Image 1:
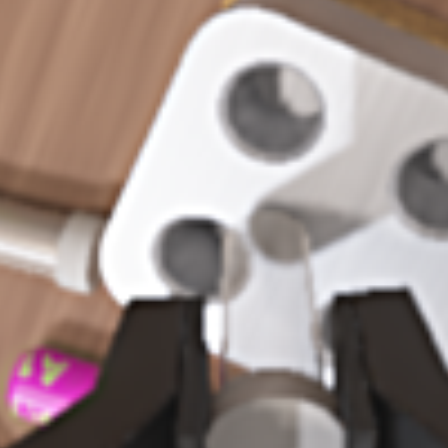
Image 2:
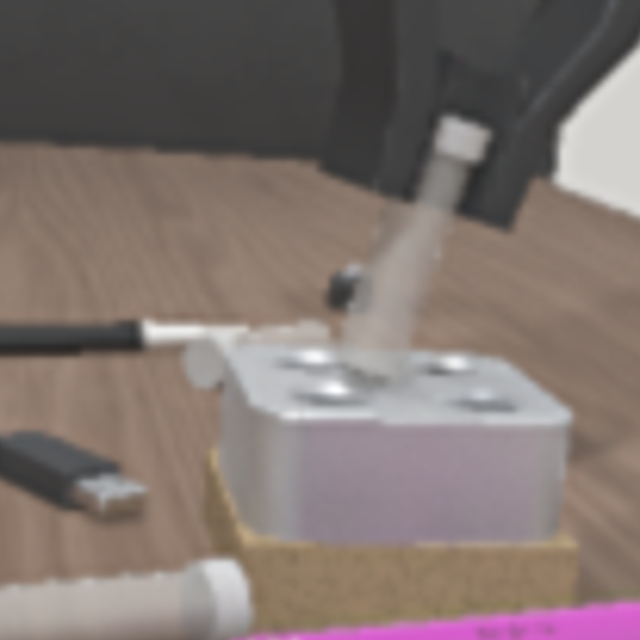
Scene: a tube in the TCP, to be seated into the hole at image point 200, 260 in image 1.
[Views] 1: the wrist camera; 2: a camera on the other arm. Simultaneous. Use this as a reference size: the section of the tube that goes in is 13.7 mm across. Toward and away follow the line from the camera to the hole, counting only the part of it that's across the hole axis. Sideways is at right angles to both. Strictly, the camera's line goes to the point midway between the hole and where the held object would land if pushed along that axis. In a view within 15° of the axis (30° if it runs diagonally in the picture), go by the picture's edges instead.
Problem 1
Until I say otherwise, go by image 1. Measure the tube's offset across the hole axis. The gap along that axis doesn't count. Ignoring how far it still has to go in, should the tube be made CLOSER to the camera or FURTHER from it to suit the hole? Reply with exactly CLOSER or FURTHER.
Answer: FURTHER
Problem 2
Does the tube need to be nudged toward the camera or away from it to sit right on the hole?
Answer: Away from it
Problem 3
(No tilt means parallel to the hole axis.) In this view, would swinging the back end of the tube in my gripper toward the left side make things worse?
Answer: No
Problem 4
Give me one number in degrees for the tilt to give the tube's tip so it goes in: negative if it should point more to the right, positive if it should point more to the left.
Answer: -13°
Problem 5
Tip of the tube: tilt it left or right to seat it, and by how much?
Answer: Right by 13°
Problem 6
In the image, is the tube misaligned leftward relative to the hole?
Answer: No
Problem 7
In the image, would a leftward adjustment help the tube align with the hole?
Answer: Yes
